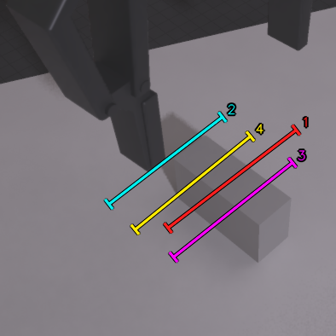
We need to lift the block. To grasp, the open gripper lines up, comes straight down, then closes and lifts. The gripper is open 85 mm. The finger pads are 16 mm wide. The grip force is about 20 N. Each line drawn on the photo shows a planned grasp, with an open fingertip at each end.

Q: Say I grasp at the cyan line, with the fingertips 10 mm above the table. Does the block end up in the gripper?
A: No
